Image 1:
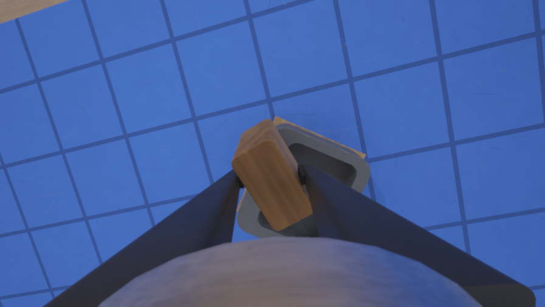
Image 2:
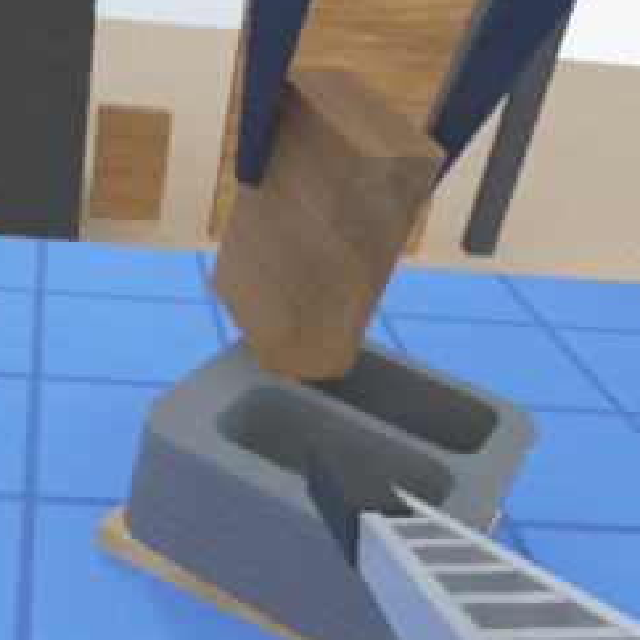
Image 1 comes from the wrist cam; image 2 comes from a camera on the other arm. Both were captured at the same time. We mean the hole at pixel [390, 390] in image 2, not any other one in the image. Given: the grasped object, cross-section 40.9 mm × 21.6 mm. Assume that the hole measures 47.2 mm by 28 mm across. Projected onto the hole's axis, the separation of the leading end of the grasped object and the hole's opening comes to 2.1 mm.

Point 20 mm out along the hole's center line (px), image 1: (320, 183)
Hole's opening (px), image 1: (316, 174)
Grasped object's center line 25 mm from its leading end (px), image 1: (272, 166)
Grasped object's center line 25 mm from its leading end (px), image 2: (309, 233)
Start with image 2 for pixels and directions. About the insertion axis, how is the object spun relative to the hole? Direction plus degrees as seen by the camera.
CW 37°
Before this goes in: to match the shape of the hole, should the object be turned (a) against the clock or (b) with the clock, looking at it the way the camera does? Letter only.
a
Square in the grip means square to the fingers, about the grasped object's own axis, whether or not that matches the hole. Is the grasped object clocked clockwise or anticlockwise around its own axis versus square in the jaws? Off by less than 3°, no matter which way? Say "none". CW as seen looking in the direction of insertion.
Anticlockwise
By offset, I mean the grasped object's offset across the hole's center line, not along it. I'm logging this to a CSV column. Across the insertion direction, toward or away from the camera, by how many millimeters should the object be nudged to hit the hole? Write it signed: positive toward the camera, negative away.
10
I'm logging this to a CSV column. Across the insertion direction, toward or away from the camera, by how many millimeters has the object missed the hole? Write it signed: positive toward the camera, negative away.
-10
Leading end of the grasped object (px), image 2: (274, 325)
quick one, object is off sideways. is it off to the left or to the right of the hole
to the left
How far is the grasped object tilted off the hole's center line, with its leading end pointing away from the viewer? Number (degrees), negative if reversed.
4
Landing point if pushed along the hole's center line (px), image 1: (271, 152)
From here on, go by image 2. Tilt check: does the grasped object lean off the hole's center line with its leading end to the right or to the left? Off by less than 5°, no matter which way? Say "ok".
ok
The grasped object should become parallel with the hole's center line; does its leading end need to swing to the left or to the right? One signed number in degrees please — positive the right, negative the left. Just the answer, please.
4
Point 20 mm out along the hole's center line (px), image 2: (422, 312)
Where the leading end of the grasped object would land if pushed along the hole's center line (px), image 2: (272, 333)
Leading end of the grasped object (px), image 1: (271, 153)
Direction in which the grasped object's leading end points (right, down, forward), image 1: [-0.01, -0.29, 0.96]
